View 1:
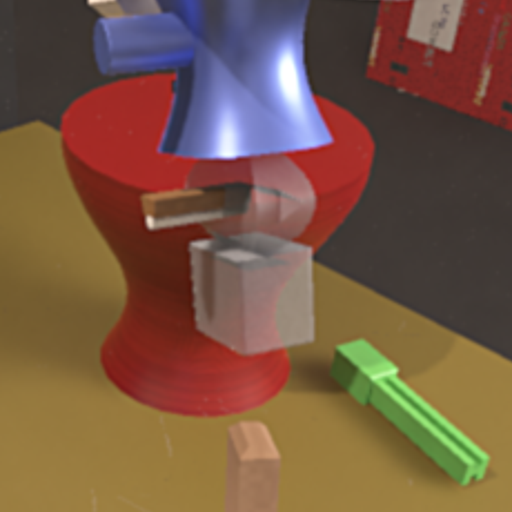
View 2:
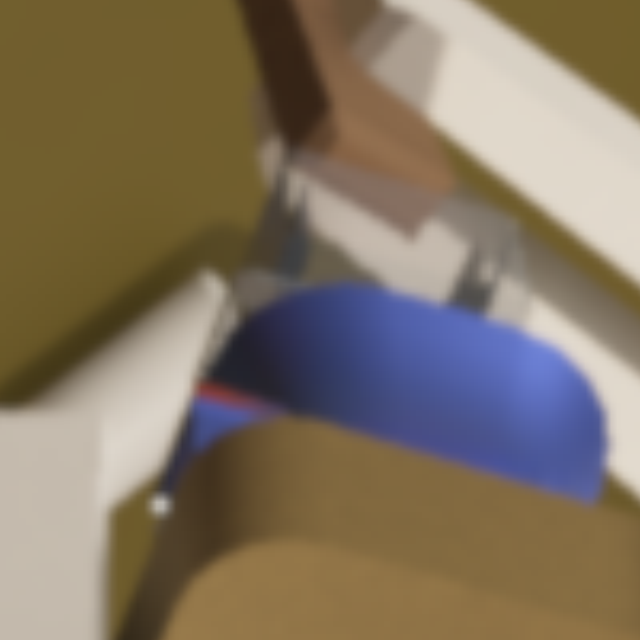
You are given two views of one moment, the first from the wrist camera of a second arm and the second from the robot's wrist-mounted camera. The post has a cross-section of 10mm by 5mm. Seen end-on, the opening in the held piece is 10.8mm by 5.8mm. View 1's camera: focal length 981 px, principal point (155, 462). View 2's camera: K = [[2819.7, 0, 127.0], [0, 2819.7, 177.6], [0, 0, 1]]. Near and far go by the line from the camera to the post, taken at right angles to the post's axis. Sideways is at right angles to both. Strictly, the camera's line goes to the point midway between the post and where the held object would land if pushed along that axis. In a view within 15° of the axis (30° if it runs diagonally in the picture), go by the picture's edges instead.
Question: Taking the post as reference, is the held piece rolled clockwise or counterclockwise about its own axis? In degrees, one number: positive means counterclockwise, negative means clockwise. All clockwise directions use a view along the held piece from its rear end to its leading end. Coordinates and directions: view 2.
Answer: 16

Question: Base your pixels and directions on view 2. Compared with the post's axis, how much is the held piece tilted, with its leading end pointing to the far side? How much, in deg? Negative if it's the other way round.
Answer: -1

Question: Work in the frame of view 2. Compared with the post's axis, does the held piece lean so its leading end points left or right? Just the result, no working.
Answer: Right

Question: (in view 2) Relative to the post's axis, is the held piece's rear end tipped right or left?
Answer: Left

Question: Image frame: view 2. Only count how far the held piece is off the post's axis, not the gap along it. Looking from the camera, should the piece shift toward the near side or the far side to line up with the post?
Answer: Far side

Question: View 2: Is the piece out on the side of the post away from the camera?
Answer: No

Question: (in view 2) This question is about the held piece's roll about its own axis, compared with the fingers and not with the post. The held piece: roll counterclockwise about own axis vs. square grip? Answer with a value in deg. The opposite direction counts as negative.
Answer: -18
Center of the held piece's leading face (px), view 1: (253, 335)
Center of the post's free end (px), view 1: (253, 433)
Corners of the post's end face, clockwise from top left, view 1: (239, 422), (258, 421), (269, 445), (249, 445)
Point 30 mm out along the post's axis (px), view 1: (266, 192)
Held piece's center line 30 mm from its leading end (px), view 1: (238, 77)
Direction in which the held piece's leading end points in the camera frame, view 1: [0.09, 0.92, 0.39]
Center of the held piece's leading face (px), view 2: (374, 247)
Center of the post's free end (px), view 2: (375, 182)
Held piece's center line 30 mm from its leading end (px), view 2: (406, 520)
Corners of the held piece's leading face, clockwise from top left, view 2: (287, 143), (517, 215), (458, 347), (233, 278)
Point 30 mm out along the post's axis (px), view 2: (456, 396)
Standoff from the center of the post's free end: 12.3 mm
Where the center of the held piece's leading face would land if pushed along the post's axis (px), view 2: (346, 169)
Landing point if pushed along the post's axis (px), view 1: (248, 426)

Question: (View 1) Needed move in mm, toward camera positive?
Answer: 2.1 mm

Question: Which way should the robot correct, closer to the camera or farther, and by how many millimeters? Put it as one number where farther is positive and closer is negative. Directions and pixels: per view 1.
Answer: -2.1 mm
